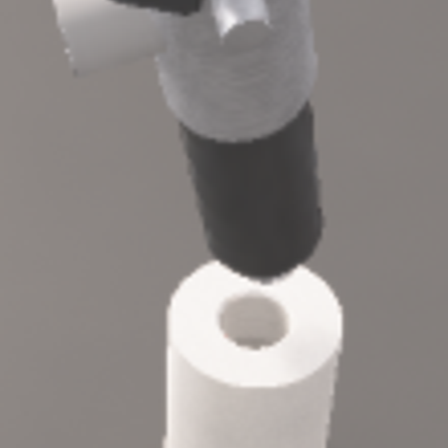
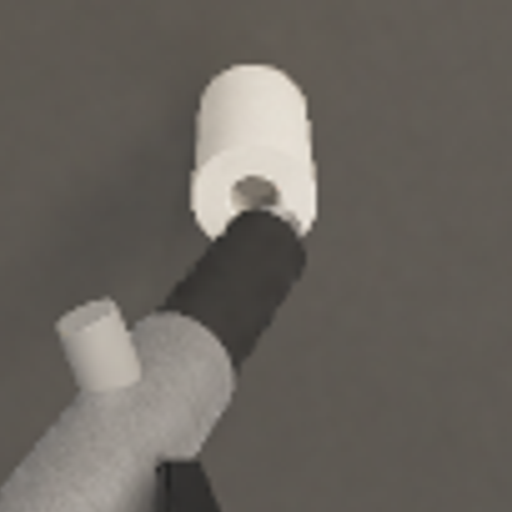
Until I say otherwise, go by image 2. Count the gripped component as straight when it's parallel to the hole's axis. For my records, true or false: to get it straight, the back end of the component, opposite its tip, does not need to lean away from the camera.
False
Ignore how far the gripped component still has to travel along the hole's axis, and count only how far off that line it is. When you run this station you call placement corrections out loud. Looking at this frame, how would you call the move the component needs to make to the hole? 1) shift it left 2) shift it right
1
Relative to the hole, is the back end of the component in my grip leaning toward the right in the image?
No
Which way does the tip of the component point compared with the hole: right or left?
Right
